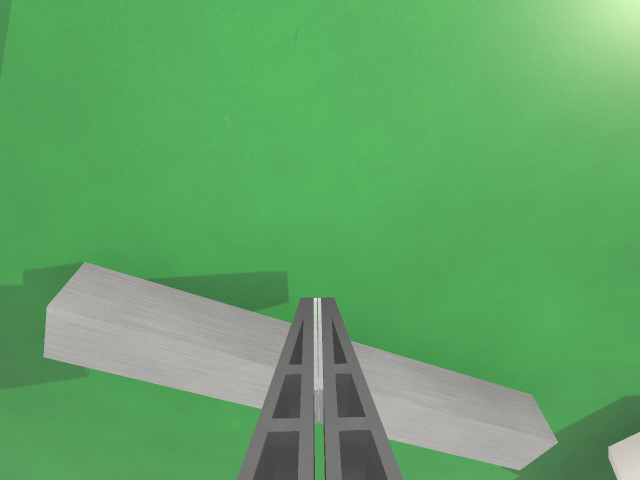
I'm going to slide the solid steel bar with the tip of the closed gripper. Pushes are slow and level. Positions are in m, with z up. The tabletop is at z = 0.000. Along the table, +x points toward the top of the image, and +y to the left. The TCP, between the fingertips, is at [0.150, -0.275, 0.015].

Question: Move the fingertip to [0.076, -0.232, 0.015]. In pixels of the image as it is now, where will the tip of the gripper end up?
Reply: [206, 455]

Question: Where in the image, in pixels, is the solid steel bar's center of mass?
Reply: [329, 379]

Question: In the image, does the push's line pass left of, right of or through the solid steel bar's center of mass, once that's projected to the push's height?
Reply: Left of it

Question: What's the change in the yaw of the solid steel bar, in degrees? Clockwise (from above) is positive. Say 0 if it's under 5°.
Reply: -43
